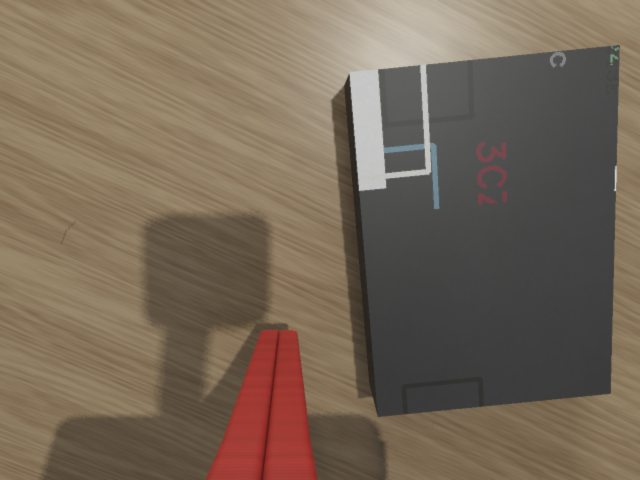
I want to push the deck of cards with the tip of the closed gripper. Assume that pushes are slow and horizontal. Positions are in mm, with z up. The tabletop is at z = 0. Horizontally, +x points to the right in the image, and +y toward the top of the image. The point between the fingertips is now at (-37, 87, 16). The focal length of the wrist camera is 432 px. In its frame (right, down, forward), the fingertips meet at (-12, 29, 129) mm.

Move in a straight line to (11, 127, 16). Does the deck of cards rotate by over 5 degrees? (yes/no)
yes
